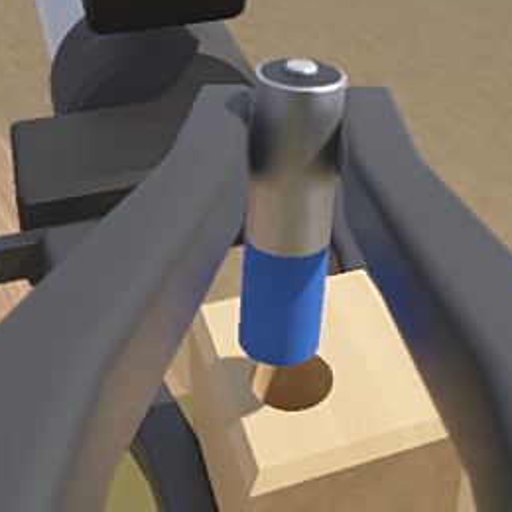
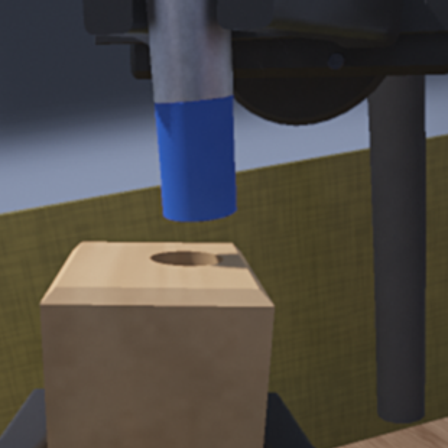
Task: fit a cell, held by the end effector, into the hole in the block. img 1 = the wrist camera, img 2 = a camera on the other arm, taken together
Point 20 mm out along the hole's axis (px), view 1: (292, 290)
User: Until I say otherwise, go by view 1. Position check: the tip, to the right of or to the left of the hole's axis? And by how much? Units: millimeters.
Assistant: Left, 2 mm
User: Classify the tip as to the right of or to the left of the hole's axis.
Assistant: Left
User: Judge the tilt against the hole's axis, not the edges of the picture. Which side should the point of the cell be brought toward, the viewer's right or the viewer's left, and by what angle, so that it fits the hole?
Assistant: The viewer's right, 4°
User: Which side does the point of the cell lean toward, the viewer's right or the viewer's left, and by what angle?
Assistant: The viewer's left, 4°
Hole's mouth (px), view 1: (291, 378)
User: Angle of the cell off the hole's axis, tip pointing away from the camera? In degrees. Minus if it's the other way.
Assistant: -7
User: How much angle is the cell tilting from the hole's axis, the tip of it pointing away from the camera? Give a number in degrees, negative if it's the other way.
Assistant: -7
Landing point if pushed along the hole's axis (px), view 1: (278, 379)
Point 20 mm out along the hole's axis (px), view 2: (189, 154)
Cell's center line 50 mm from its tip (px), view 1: (301, 72)
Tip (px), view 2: (200, 213)
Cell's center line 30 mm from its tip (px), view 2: (190, 44)
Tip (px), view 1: (278, 341)
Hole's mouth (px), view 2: (186, 258)
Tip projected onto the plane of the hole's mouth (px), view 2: (198, 258)
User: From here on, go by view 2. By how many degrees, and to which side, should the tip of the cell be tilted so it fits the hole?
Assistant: 5° to the left
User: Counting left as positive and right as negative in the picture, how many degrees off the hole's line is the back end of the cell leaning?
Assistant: 5°
